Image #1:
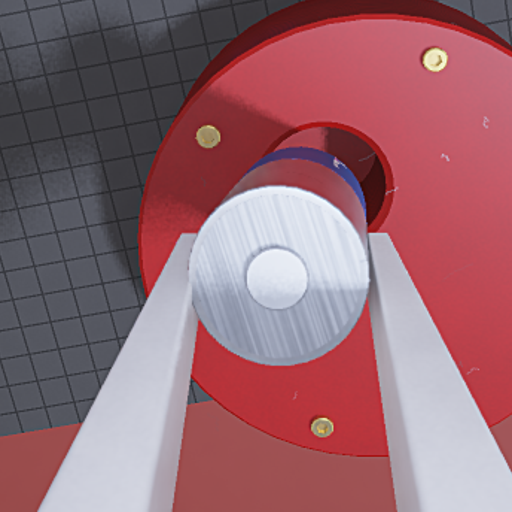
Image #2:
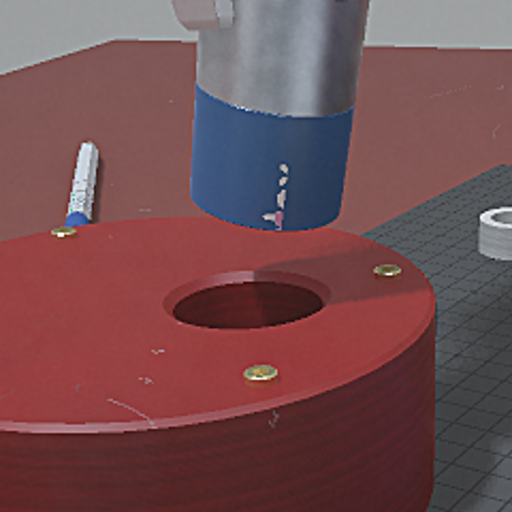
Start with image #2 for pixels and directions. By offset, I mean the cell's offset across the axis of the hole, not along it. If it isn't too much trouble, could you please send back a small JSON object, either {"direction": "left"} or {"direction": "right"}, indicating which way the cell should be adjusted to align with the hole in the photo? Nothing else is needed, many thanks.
{"direction": "left"}
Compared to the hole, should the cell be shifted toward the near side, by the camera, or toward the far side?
Toward the near side, 2.5 mm.
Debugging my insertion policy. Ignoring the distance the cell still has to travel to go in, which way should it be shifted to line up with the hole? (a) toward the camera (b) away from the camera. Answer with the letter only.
a
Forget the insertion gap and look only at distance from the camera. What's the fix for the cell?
Move it toward the camera.
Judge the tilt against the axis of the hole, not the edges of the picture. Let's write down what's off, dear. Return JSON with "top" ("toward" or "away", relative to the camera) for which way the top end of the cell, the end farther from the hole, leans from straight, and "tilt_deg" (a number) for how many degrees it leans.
{"top": "toward", "tilt_deg": 6}
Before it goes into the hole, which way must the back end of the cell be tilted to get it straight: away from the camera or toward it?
The back end must be tilted 6° away from the camera.
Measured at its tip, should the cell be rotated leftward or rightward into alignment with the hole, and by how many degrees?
Rightward, 9°
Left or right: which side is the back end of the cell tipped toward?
Right
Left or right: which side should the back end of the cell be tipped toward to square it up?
Left
